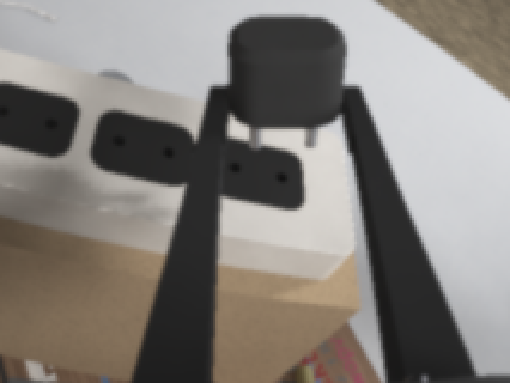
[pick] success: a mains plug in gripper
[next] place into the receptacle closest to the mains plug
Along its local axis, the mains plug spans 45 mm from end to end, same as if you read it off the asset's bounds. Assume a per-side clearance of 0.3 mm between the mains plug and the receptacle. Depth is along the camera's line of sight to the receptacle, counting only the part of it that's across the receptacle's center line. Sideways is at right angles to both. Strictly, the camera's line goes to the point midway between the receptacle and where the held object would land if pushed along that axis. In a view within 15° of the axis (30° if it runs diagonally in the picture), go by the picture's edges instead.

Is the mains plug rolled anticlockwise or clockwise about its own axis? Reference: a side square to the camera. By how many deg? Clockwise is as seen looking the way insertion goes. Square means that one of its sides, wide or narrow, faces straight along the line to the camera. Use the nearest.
anticlockwise, 4°
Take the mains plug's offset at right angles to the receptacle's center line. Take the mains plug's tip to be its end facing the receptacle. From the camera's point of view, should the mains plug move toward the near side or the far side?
Toward the far side.
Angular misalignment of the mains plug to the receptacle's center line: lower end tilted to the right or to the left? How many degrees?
right, 21°
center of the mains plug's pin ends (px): [283, 145]
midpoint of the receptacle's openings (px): [258, 172]
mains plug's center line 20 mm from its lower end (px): [285, 99]
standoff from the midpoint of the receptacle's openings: 26.2 mm
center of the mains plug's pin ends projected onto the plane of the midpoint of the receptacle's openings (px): [257, 189]
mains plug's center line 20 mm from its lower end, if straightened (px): [305, 107]
